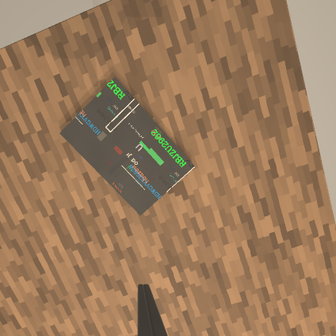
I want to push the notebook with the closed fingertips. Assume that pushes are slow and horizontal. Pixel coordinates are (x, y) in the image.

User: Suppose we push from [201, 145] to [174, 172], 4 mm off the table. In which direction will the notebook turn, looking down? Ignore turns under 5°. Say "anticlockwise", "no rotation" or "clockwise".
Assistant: clockwise
